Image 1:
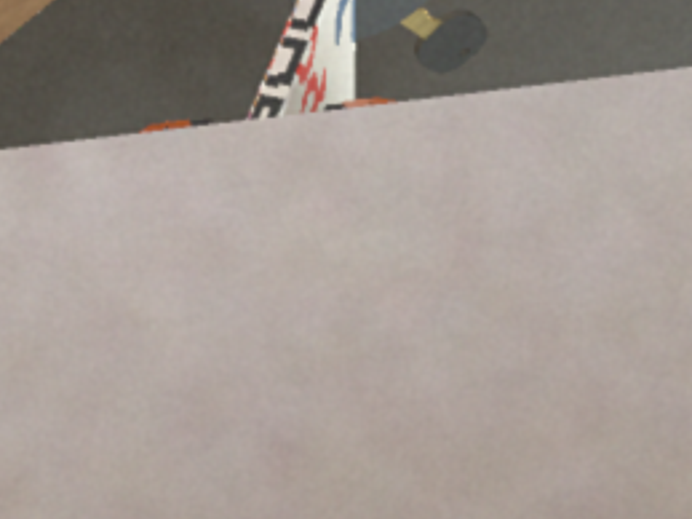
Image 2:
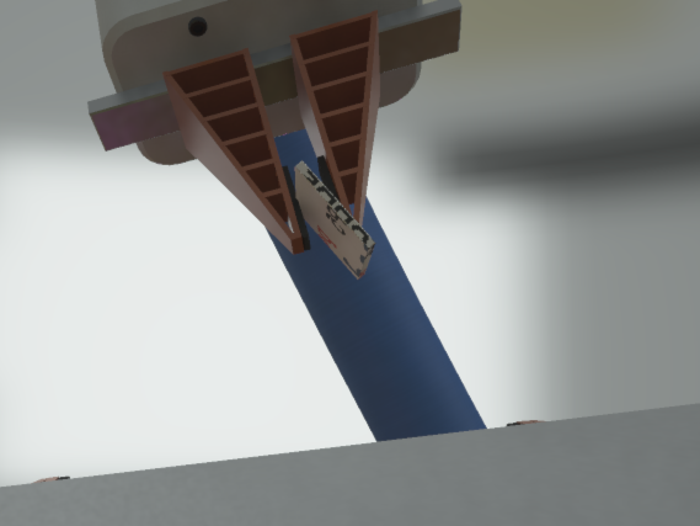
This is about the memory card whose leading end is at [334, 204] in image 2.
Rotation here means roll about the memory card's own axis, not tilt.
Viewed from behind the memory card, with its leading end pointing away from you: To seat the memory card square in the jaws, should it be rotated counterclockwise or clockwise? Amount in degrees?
26 degrees counterclockwise
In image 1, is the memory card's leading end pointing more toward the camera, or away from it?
Away
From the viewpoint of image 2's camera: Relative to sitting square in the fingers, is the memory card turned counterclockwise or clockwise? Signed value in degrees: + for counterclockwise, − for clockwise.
26
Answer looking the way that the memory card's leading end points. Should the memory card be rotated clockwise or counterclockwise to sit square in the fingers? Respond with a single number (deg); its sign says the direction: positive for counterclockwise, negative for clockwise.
26
